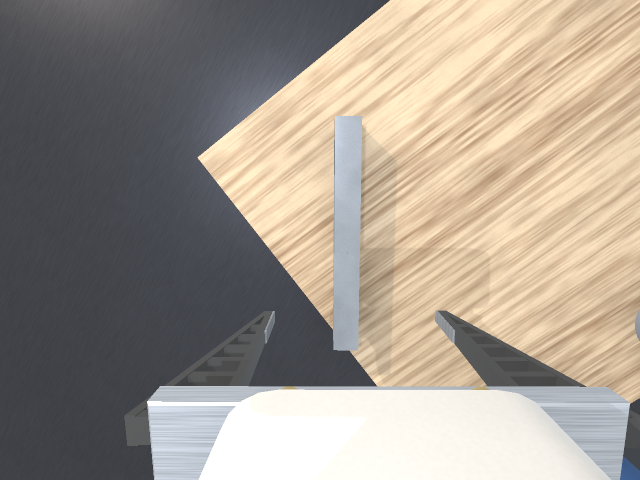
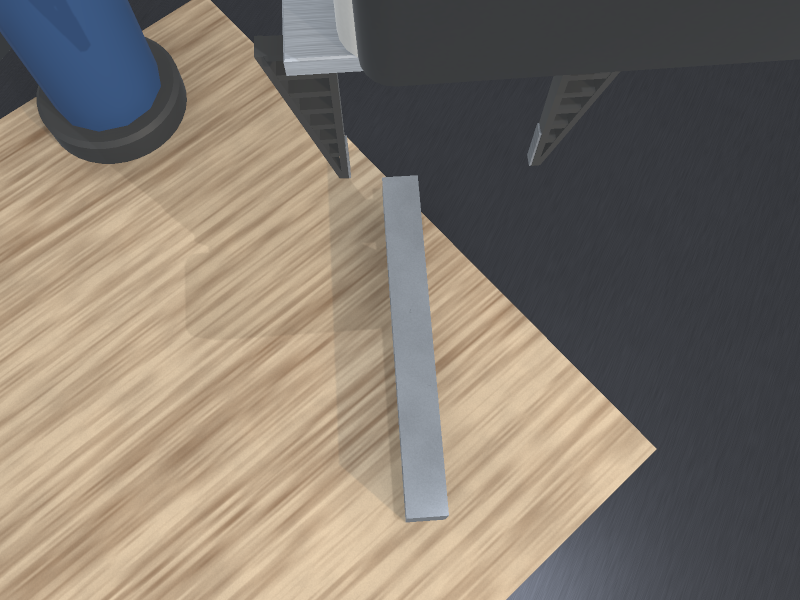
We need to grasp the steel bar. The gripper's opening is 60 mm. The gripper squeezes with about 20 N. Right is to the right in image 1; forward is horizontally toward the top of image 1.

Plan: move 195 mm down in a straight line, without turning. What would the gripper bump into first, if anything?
The table
